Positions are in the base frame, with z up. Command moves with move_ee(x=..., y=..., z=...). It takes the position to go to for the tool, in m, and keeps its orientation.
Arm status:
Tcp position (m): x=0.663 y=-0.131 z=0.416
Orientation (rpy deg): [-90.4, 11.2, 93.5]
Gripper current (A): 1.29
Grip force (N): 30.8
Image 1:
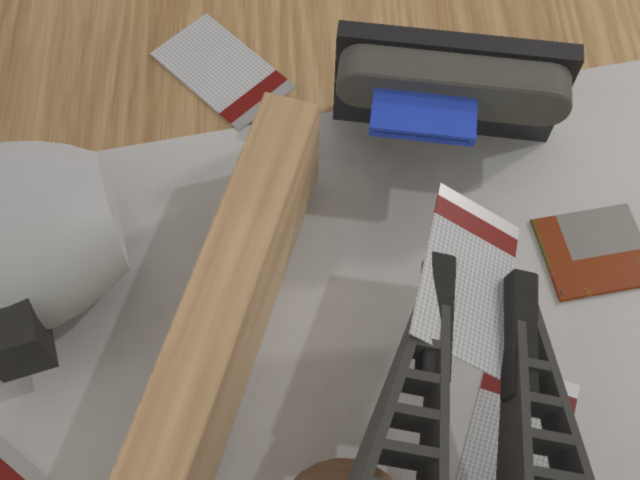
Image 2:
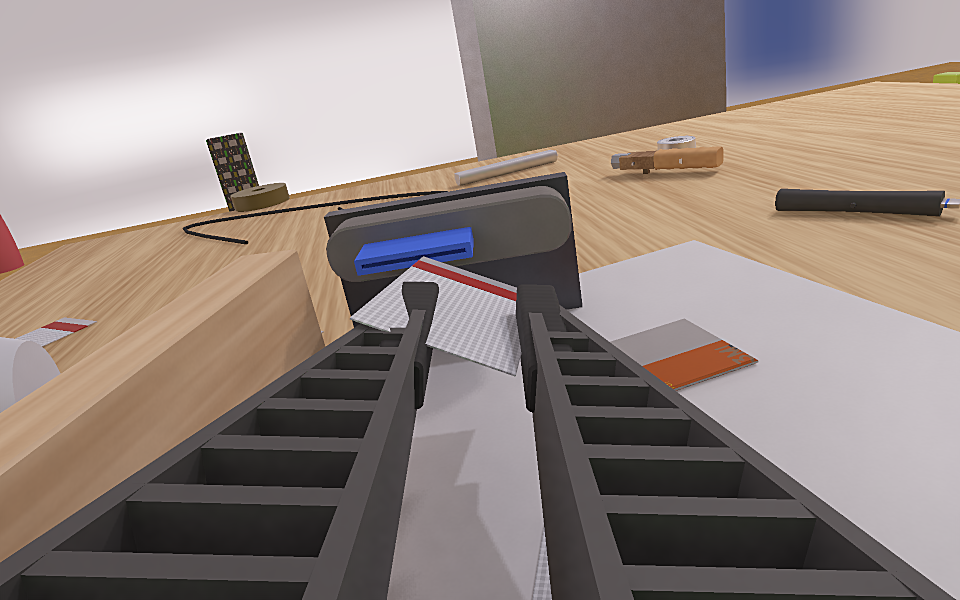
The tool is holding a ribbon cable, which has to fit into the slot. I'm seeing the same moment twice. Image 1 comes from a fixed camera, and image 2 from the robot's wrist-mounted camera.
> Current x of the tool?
0.663
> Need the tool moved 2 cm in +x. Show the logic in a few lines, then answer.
Now at x=0.663 y=-0.131 z=0.416
Move by x=0.020 y=0.000 z=0.000
x: 0.663 + 0.020 = 0.683
y: -0.131 + 0.000 = -0.131
z: 0.416 + 0.000 = 0.416
Answer: move_ee(x=0.683, y=-0.131, z=0.416)
